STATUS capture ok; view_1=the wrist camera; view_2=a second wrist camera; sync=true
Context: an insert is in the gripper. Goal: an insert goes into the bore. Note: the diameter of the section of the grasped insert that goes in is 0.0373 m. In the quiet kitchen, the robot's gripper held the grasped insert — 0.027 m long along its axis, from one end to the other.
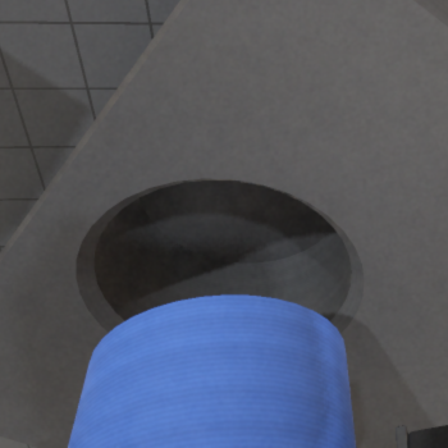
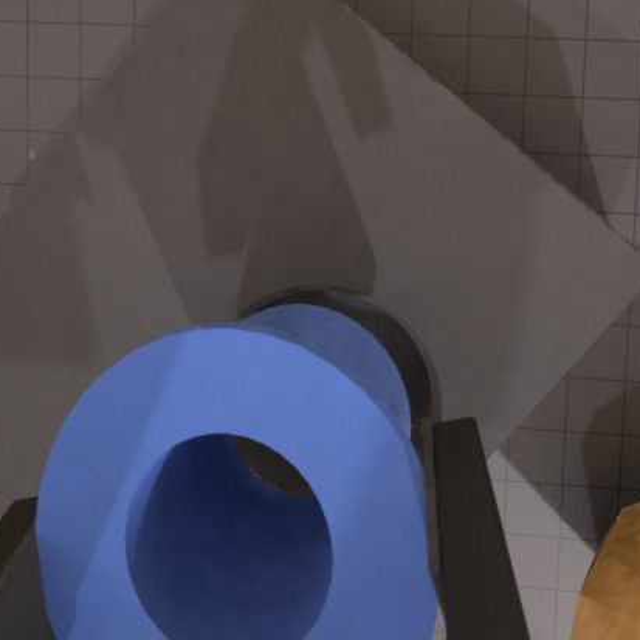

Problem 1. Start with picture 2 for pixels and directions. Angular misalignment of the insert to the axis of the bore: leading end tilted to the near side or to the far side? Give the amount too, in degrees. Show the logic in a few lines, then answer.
Leading end at (301,416)
20 mm back along its center line: (252,502)
If it were straight, that would be at (265,521)
The difference has a component of 11.6 px to the near side
At about 7.19 px/mm, that's 11.6 / 7.19 = 1.6 mm
Its tail end leans asin(1.6 / 20) = 5° that way, so its leading end points to the far side
=> far side, 5°
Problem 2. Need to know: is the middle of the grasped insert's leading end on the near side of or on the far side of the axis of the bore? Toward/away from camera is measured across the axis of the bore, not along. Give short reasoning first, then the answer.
Picture 2: leading end at (301,416), bore at (320,402)
Picture 1: leading end at (222,367), bore at (223,287)
Let g be the gap along the axis, d the offset away from picture 2's camera, and s the offset to the right in picture 2
s ≈ -2.5 mm
In picture 2 it looks 2.7 mm out along the axis: 0.58 g + 0.81 d + 0.01 s = 2.7
In picture 1 it looks 11.0 mm out along the axis: 0.78 g - 0.63 d - 0.03 s = 11.0
Solving: g = 10.6 mm, d = -4.2 mm
=> near side
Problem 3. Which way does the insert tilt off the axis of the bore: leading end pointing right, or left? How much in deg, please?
right, 7°
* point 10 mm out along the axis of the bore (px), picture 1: (212,343)
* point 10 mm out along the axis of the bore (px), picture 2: (309,441)
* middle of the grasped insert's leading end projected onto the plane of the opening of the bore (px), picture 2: (314,378)
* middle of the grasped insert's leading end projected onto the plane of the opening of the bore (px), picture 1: (234,306)
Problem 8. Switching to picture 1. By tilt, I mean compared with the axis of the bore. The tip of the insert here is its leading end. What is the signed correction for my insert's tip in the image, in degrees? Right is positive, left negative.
7°
